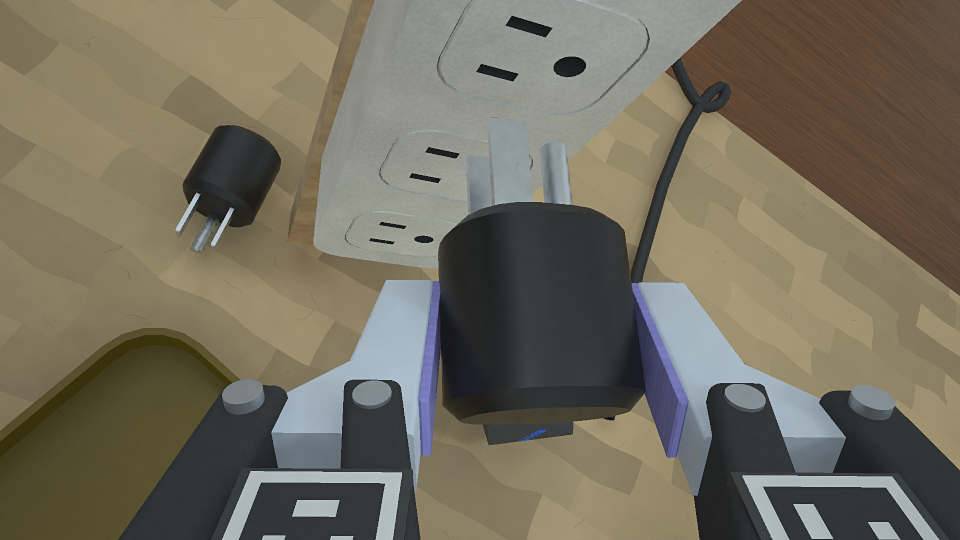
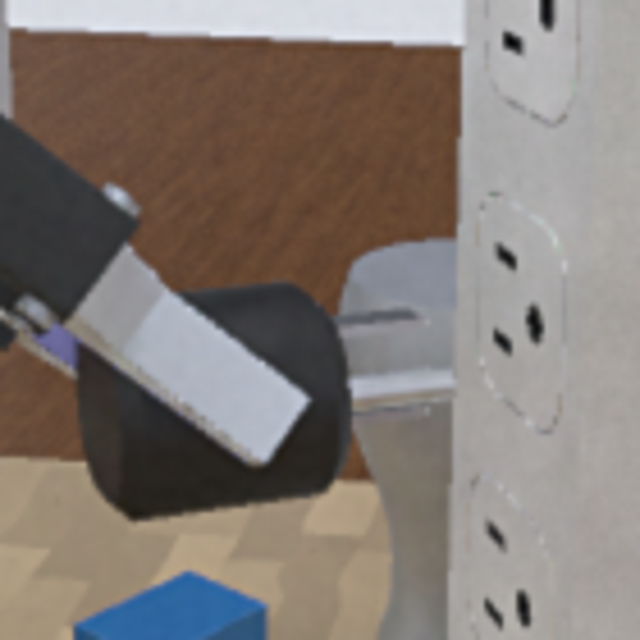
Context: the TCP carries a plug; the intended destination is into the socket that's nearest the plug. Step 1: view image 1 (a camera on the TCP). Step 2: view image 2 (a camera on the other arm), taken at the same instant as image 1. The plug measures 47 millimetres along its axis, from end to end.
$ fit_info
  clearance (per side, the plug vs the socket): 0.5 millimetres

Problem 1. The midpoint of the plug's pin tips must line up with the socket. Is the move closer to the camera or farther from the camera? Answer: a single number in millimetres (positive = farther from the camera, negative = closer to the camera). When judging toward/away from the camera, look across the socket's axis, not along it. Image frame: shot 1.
-6.7

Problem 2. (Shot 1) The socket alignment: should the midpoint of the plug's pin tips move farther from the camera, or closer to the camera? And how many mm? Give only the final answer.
closer, 6.7 mm

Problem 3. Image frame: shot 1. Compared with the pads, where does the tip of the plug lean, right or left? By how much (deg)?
left, 3°

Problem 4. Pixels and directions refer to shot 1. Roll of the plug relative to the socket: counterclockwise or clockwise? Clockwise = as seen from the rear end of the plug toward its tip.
counterclockwise

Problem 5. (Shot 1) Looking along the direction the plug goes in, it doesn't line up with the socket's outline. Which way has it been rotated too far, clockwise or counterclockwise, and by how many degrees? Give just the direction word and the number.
counterclockwise 5

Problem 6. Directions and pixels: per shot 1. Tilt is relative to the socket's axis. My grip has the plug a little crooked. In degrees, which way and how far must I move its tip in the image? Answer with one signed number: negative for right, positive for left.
-3°

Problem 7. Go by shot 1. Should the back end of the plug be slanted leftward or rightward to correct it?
It should be slanted leftward.

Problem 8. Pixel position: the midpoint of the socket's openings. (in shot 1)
(539, 58)

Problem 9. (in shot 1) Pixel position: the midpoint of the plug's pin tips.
(521, 142)

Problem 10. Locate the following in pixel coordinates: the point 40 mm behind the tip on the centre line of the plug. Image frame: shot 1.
(540, 369)

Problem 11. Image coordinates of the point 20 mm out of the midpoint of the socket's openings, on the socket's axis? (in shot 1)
(542, 161)

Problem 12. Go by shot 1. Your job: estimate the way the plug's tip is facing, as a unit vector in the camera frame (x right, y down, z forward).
[-0.05, -0.95, 0.32]

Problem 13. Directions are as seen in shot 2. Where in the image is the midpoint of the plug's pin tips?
(433, 370)

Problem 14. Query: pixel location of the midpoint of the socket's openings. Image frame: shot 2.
(518, 310)

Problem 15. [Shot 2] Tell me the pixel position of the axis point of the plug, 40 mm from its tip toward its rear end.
(150, 405)

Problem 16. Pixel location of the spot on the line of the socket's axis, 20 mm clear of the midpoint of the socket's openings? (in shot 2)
(381, 324)

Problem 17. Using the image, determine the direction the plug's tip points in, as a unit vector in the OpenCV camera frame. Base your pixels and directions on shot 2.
[0.93, -0.09, 0.35]

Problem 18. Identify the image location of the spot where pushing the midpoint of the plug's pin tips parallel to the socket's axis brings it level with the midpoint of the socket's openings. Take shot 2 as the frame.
(516, 362)

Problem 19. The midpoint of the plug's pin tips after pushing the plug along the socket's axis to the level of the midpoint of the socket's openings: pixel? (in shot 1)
(520, 83)
